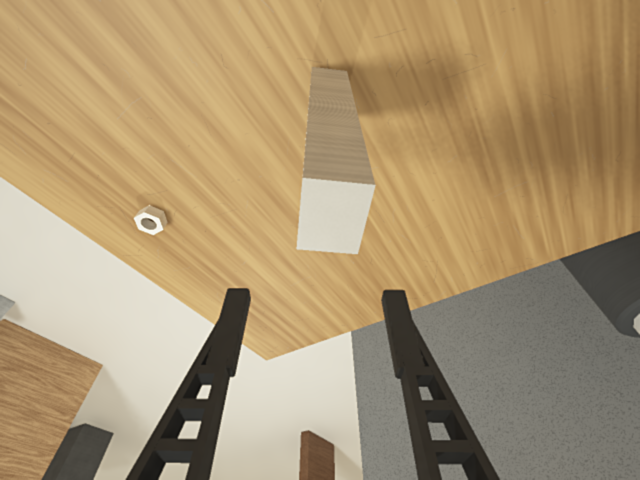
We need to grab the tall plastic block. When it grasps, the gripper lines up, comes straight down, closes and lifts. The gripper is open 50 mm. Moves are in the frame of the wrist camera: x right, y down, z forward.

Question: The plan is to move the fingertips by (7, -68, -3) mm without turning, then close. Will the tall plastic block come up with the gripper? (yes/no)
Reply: no

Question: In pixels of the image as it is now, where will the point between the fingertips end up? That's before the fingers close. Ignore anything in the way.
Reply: (334, 111)
